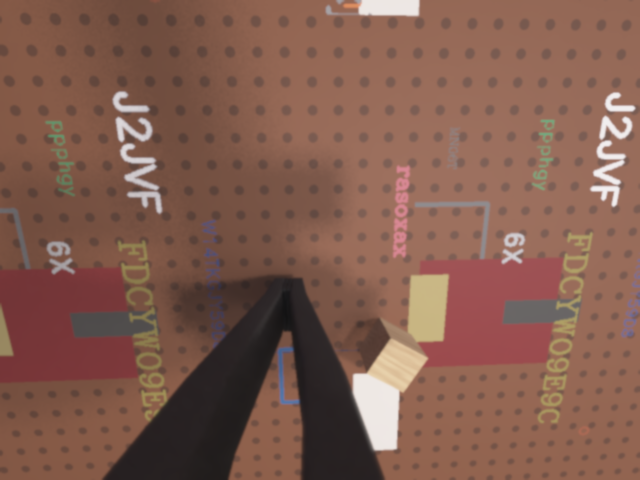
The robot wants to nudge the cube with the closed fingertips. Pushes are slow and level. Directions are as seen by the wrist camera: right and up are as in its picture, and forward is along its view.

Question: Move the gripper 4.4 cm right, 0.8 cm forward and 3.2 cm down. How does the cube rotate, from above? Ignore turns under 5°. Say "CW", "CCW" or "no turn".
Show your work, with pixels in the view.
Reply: The push goes from [289, 297] to [375, 356].
In the view, it goes mostly right.
The center of mass is at [390, 352].
The push's line passes below the center of mass.
Pushing right, below the center of mass, turns it counterclockwise.
Answer: CCW
